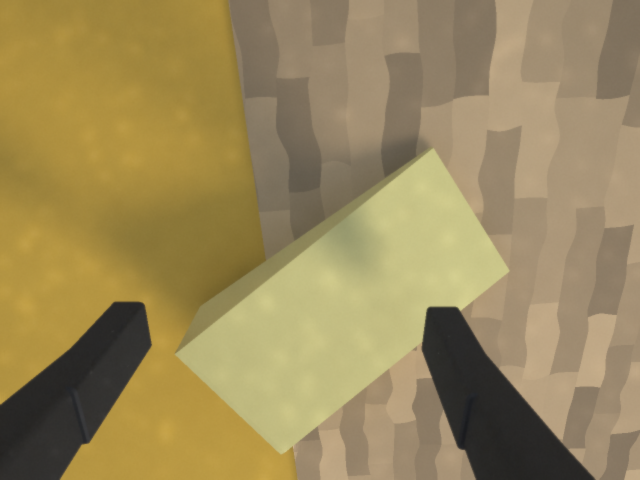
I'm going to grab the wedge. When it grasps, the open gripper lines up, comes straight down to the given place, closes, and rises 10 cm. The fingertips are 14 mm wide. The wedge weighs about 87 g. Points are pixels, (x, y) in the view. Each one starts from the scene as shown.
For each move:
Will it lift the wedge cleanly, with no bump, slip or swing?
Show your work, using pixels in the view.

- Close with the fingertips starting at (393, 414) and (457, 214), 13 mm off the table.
Way in: clear.
The fingers overlap it by 3 mm from their tips.
They meet a corner or a slope.
That's too steep for friction to hold.
Answer: No.

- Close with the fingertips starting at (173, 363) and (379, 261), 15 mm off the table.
Way in: clear.
The fingers overlap it by 15 mm from their tips.
They meet a corner or a slope.
That's too steep for friction to hold.
Answer: No.

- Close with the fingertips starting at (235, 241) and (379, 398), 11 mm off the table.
Way in: clear.
The fingers overlap it by 12 mm from their tips.
Width at the pads: 55 mm
Once gripped, the pads press on it head-on.
Weight: about 87 g
Center of mass: (319, 320), 3 mm horizontally from the middle of where it's gripped
The pads can hold that.
Answer: Yes.

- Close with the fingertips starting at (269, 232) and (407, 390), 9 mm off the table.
Way in: clear.
The fingers overlap it by 11 mm from their tips.
Width at the pads: 55 mm
Once gripped, the pads press on it head-on.
Weight: about 87 g
Center of mass: (319, 320), 7 mm horizontally from the middle of where it's gripped
The pads can hold that.
Answer: Yes.
